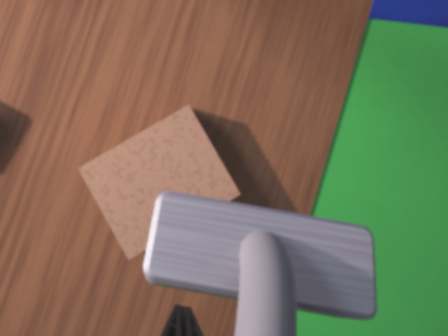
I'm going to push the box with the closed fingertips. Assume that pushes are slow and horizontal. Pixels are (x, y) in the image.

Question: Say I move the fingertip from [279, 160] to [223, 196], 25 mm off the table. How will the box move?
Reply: It slides, and turns clockwise by about 10° (seen from above).

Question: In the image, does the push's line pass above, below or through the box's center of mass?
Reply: Below it

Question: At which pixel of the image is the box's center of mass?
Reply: [160, 178]

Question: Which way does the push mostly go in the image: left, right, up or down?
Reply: left
